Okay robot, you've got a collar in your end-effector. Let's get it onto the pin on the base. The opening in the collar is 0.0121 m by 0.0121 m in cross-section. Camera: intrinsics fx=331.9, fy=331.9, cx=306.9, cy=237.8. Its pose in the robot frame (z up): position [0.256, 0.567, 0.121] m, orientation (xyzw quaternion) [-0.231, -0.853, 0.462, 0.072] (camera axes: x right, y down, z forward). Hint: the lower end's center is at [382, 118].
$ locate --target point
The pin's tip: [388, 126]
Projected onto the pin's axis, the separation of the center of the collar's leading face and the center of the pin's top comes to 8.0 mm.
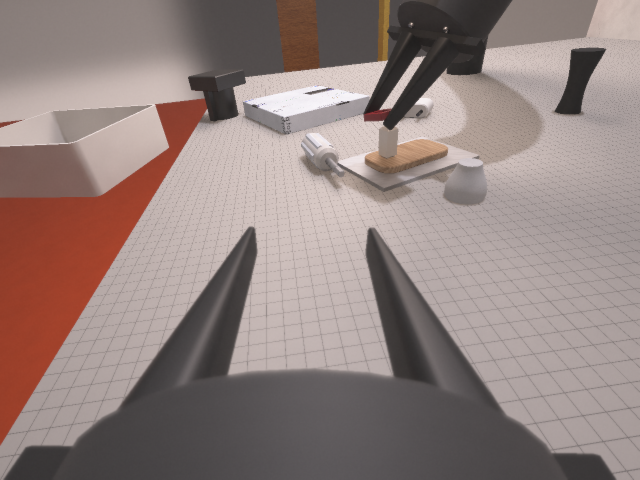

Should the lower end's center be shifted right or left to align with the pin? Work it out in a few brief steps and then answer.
Lower end at [382, 118], pin at [388, 126]
Gap along the axis ≈ 8.0 mm
Pushed straight on, it lands at [382, 128]
Its miss has a component of 6.2 px left
Scale that way ≈ 1.24 px/mm
Offset = 6.2 / 1.24 = 5.0 mm
Answer: right

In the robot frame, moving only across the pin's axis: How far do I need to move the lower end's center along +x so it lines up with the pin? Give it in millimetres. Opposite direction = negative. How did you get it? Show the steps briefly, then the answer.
Move right ≈ 5.0 mm, along [-0.77, 0.63, 0.00]
Move to the far side ≈ 3.9 mm, along [-0.63, -0.77, 0.00]
x: 5.0 × -0.77 + 3.9 × -0.63 = -6.3 mm
Answer: -6.3

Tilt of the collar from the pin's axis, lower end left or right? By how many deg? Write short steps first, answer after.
Lower end at [382, 118]
10 mm back along its center line: [381, 105]
If it were straight, that would be at [383, 105]
The difference has a component of 1.8 px left
At about 1.28 px/mm, that's 1.8 / 1.28 = 1.4 mm
Its back end leans asin(1.4 / 10) = 8° that way, so its lower end points right
Answer: right, 8°

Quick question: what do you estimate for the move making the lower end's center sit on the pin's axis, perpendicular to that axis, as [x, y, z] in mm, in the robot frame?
[-6.3, 0.1, 0.0]

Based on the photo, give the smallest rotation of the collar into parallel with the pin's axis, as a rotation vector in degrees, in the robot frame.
[-12, -1, 0]

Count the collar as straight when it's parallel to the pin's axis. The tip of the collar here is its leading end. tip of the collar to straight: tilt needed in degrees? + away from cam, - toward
+9°

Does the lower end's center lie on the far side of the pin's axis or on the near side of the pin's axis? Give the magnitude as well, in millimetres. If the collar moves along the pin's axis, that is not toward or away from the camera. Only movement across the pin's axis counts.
Hard to tell from this view: somewhere between 12.0 mm to the near side and 1.0 mm to the far side. A closer look or another angle would help.
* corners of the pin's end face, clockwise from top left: [382, 126], [389, 124], [395, 126], [388, 128]
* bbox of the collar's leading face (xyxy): [363, 114, 402, 121]
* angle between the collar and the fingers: 45°
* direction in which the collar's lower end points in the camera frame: [0.20, 0.89, 0.40]
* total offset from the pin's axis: 6.3 mm
